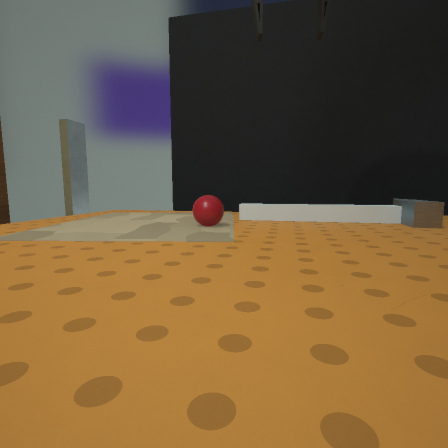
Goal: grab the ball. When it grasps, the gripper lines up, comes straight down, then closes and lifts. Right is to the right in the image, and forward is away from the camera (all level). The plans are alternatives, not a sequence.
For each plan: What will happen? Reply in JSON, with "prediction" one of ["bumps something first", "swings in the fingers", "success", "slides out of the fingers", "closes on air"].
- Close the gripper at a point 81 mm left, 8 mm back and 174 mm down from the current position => {"prediction": "success"}
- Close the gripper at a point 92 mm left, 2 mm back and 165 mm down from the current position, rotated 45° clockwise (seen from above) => {"prediction": "slides out of the fingers"}
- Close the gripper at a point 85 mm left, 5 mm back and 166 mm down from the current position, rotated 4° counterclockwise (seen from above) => {"prediction": "slides out of the fingers"}
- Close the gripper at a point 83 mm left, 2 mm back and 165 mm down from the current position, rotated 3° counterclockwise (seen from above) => {"prediction": "slides out of the fingers"}
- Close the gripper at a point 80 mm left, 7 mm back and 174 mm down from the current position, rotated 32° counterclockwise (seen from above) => {"prediction": "success"}
